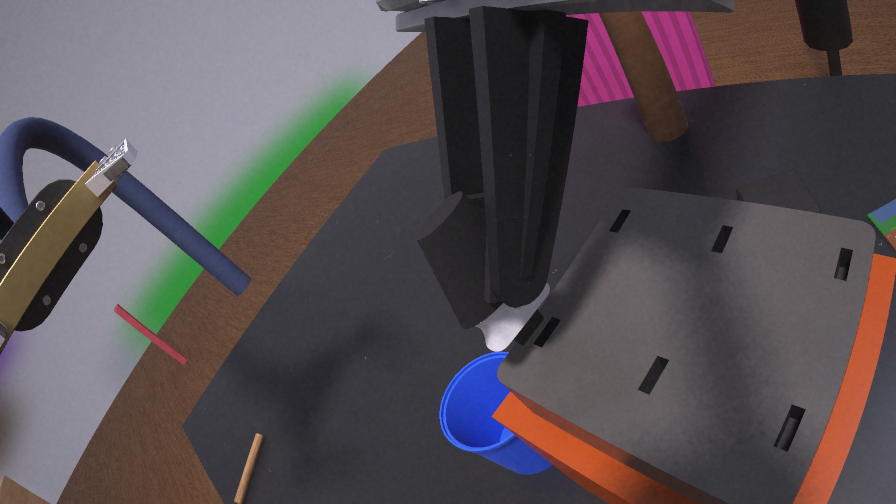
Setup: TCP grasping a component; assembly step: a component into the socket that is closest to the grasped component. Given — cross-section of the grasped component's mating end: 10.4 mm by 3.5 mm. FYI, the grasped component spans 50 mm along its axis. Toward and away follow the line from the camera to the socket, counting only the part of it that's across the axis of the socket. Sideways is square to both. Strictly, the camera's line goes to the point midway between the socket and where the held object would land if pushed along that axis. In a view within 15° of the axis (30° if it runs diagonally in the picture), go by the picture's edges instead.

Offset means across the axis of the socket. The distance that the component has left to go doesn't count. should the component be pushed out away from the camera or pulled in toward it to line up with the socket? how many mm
pushed out away from the camera, 1 mm
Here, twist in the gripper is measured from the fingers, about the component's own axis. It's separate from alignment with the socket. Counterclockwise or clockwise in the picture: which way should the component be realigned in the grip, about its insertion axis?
clockwise
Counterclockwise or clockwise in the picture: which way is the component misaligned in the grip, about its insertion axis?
counterclockwise
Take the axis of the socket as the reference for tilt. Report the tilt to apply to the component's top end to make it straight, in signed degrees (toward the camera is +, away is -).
-2°
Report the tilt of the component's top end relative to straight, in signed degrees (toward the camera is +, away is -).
+2°
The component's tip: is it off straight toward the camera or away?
Away, by 2°.
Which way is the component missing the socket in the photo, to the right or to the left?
It's missing it to the left.
